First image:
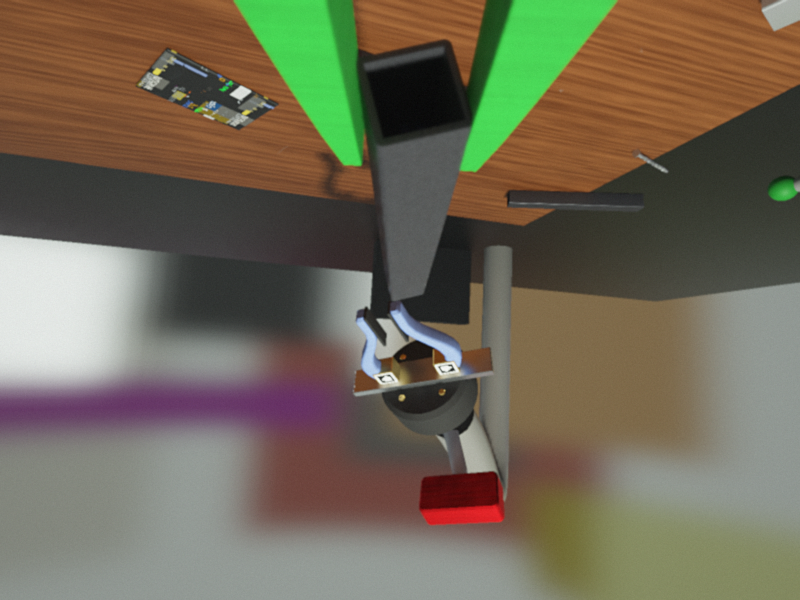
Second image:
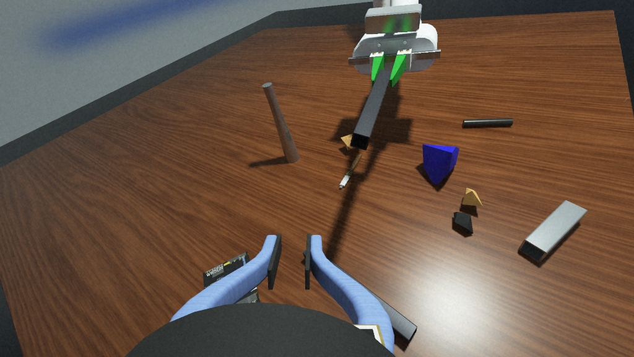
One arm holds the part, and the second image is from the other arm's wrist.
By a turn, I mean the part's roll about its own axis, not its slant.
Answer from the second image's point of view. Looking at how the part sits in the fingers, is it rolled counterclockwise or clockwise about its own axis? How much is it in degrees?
clockwise, 16.8°
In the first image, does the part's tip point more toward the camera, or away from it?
away
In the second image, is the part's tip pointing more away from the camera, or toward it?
toward
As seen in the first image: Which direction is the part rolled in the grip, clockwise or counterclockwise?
counterclockwise
